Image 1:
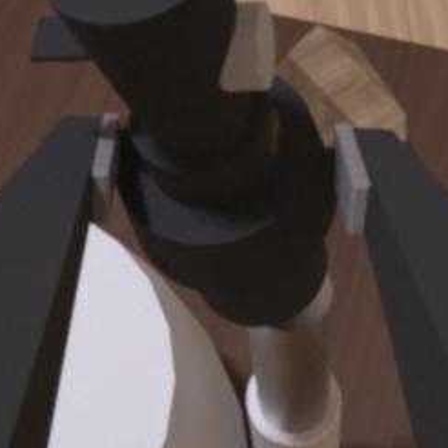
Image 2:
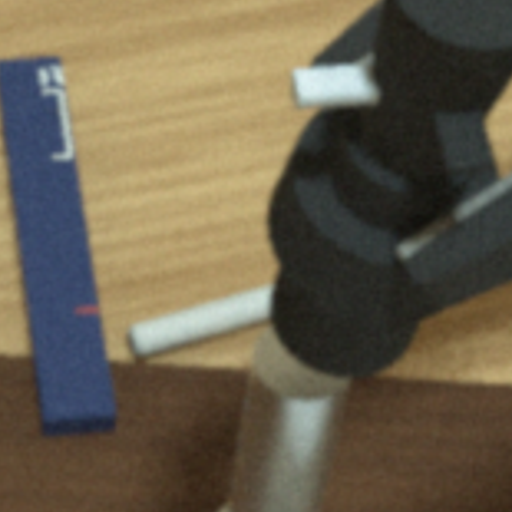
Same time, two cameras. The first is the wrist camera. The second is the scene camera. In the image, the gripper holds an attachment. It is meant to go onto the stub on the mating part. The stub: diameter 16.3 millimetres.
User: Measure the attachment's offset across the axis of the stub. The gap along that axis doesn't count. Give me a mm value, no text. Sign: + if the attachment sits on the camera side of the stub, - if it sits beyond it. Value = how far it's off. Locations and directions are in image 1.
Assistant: 2.7

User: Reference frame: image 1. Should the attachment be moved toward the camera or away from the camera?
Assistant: away from the camera

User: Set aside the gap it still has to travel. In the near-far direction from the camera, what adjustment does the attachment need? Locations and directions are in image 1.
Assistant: Move it farther from the camera.

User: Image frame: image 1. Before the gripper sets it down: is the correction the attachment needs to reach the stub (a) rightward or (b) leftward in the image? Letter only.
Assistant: a

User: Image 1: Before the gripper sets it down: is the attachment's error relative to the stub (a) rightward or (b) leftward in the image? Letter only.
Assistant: b

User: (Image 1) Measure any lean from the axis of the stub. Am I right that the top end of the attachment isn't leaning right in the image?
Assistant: Yes

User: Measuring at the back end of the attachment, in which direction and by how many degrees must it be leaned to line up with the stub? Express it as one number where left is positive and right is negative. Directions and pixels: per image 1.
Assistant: -7°
